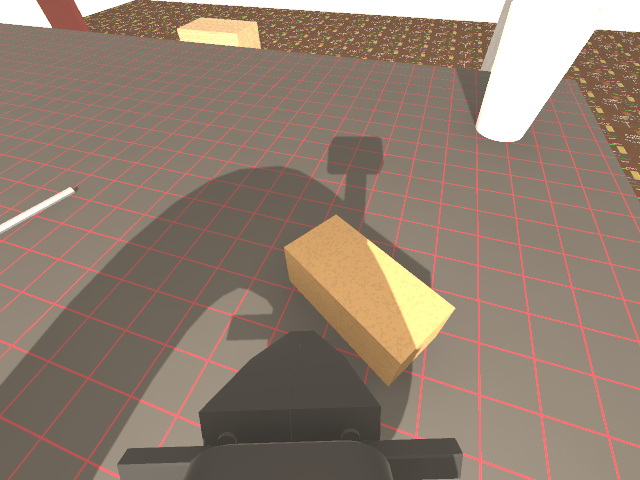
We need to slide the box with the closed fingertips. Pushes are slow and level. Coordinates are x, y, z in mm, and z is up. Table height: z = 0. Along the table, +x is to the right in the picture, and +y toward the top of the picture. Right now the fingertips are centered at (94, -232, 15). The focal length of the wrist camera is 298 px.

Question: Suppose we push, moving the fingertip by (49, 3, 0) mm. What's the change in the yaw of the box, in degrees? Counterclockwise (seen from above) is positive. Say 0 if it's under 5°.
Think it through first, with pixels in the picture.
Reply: The push goes from (302, 337) to (398, 330).
In the picture, it goes mostly right.
The center of mass is at (359, 292).
The push's line passes below the center of mass.
Pushing right, below the center of mass, turns it counterclockwise.
Answer: 27
